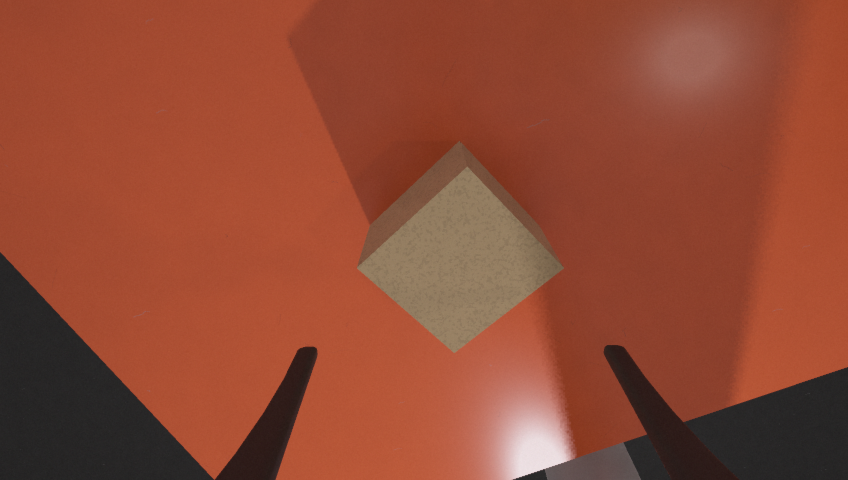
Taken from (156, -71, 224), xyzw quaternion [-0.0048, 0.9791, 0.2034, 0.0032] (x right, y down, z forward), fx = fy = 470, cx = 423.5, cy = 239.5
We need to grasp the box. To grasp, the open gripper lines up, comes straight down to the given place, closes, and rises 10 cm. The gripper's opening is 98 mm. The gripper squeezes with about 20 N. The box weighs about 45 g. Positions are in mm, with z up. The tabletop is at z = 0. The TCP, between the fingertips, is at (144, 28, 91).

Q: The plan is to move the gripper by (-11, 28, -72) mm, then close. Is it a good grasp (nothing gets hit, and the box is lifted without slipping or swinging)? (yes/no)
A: no

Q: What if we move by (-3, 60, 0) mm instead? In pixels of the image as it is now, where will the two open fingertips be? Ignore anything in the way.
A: (338, 476) and (588, 475)

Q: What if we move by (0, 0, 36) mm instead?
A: (289, 433) and (649, 432)

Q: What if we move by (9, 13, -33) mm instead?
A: (315, 327) and (550, 326)

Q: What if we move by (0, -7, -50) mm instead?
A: (340, 267) and (567, 265)
